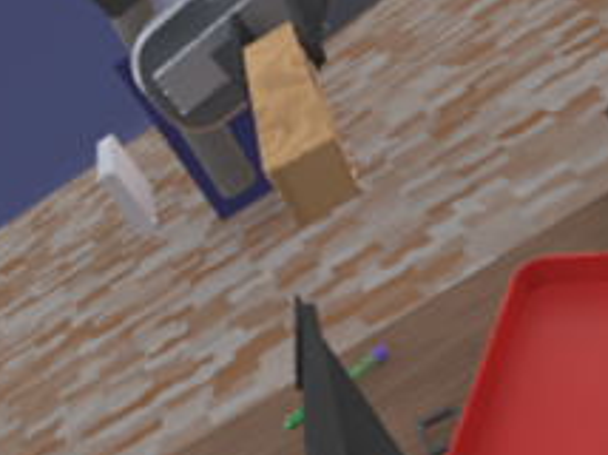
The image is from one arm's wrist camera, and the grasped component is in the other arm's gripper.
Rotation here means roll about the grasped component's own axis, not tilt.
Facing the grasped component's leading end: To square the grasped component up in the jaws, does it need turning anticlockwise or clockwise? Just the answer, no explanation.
Anticlockwise
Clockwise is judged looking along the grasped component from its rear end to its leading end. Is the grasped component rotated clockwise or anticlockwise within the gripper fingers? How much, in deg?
7.3° anticlockwise
